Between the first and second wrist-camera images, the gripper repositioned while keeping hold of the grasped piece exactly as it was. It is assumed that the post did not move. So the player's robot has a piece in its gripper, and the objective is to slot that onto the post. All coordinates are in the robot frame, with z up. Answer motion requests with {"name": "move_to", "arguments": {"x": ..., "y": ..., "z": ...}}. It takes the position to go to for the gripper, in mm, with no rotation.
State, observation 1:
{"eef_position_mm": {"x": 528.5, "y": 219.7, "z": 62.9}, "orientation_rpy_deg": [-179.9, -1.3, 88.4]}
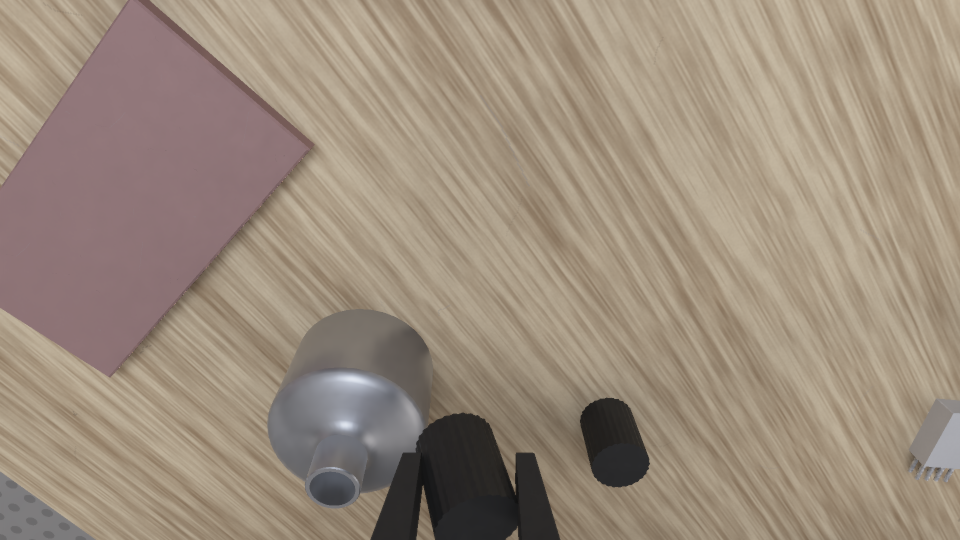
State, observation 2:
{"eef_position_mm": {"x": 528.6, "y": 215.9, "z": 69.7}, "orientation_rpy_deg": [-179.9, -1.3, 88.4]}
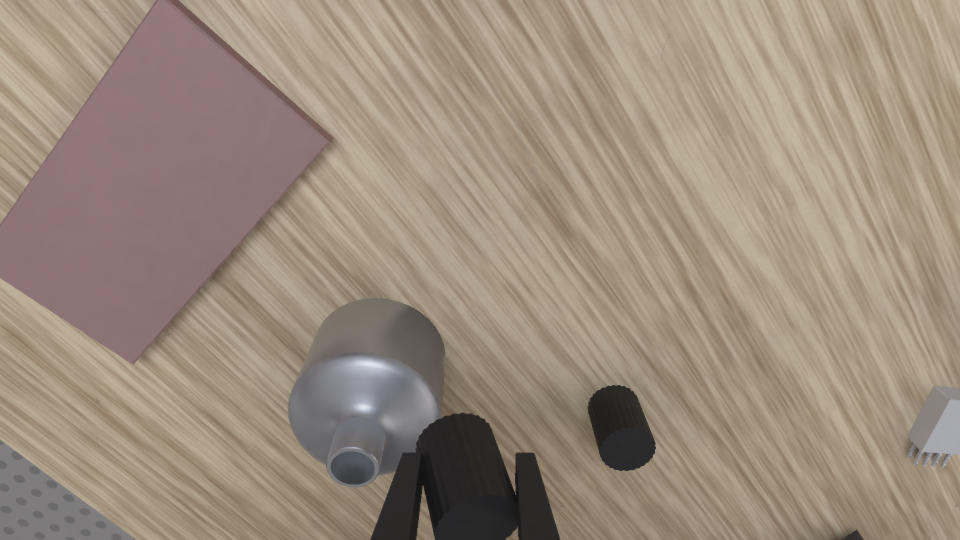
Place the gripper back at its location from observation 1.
{"name": "move_to", "arguments": {"x": 528.5, "y": 219.7, "z": 62.9}}

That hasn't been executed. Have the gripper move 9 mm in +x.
{"name": "move_to", "arguments": {"x": 537.6, "y": 215.9, "z": 69.7}}
